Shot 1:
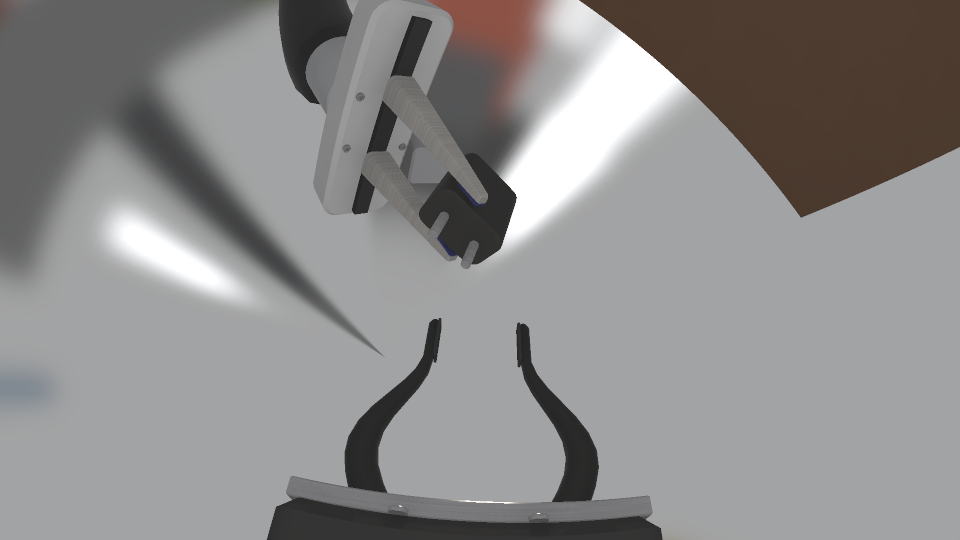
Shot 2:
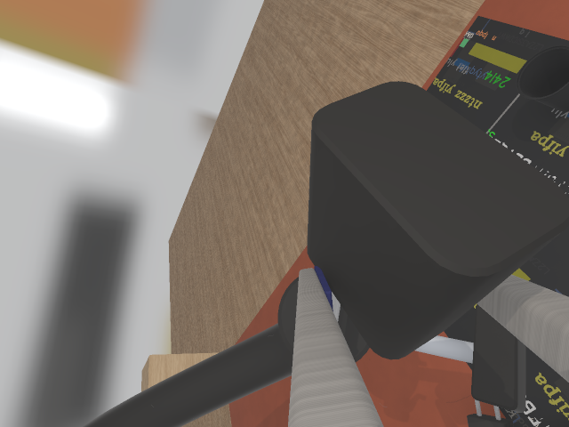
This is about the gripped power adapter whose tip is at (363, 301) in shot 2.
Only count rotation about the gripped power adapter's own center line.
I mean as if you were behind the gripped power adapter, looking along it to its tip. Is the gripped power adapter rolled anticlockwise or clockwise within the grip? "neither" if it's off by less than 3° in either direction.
Anticlockwise
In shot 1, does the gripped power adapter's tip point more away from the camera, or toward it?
Toward
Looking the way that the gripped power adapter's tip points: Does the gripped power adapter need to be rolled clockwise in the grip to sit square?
Yes
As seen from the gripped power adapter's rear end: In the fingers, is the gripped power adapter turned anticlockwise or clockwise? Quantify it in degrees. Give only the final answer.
Anticlockwise, 21.0°
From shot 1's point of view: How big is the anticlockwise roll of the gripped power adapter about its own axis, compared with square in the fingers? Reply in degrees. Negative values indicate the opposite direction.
-21.0
